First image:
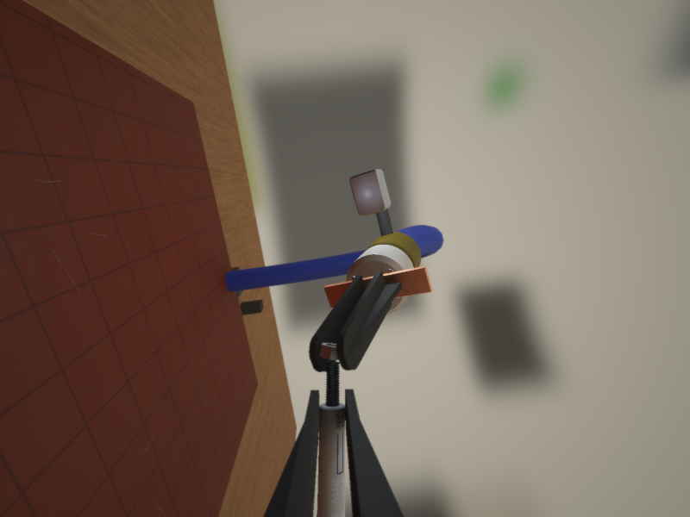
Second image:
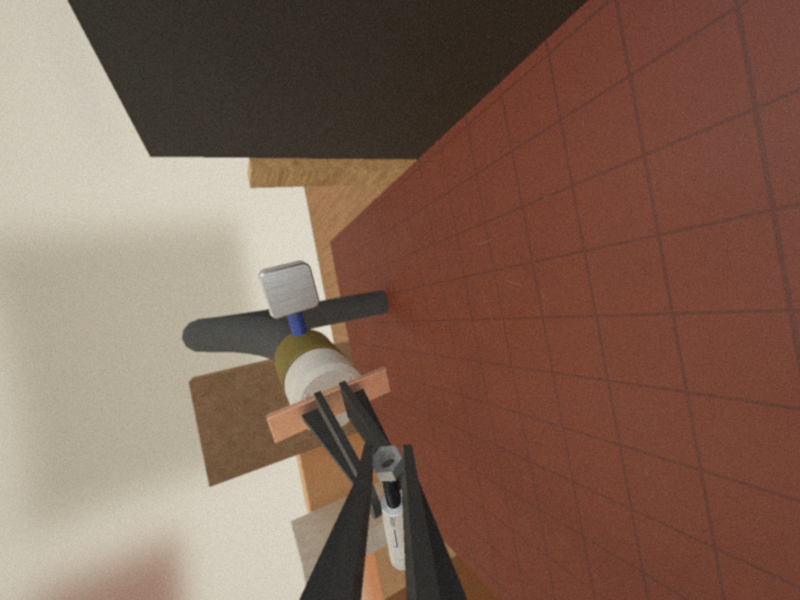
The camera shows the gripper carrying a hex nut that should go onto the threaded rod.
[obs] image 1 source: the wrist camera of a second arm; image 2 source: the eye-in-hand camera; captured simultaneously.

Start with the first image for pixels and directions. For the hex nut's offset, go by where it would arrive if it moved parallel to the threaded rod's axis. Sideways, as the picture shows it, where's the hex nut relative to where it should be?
Too far left
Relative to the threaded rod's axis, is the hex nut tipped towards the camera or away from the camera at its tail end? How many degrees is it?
4° towards
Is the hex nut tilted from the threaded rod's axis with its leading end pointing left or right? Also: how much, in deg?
8° left
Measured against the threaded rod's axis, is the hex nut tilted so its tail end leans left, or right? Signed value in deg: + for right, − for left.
+8
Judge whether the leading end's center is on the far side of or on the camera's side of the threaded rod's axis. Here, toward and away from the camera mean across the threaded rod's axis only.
camera's side
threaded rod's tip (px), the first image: (333, 362)
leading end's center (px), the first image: (331, 357)
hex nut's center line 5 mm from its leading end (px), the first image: (332, 348)
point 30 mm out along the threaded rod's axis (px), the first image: (333, 308)
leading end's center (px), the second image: (389, 467)
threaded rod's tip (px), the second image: (389, 474)
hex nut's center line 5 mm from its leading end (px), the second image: (386, 461)
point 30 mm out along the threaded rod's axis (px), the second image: (382, 431)
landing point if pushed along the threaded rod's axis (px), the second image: (390, 471)
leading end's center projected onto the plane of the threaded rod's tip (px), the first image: (331, 362)
